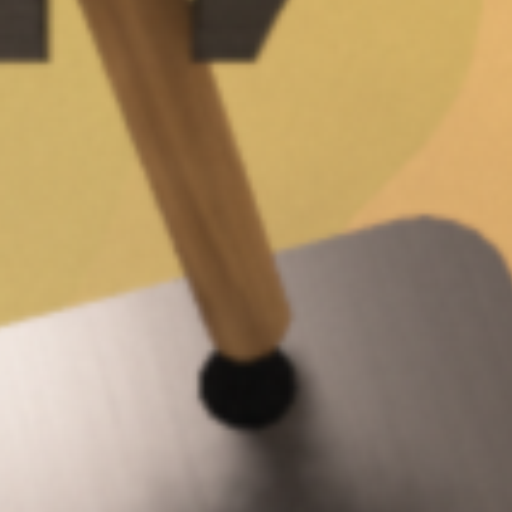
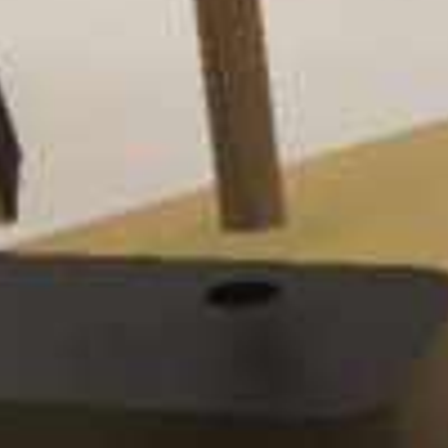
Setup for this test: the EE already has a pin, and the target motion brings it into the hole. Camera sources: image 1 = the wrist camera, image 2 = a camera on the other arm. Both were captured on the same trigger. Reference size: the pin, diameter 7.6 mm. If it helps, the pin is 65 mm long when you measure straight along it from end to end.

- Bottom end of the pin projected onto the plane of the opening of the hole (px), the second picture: (258, 285)
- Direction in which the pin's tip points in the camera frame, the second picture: [0.11, 0.97, 0.20]
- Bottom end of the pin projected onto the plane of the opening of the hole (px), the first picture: (251, 352)
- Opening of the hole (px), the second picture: (241, 293)
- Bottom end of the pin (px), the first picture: (248, 319)
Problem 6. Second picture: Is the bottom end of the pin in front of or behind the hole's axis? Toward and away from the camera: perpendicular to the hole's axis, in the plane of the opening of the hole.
Behind
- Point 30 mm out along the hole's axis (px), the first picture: (229, 231)
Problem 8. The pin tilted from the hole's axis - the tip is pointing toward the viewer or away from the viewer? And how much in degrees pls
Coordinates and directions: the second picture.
Toward, 10°
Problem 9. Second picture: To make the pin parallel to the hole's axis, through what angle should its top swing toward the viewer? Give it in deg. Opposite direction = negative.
10
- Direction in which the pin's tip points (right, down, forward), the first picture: [0.23, 0.55, 0.81]
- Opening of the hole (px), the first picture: (247, 384)
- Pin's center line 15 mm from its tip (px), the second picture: (238, 99)
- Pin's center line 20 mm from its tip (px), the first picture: (201, 189)
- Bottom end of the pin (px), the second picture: (254, 227)
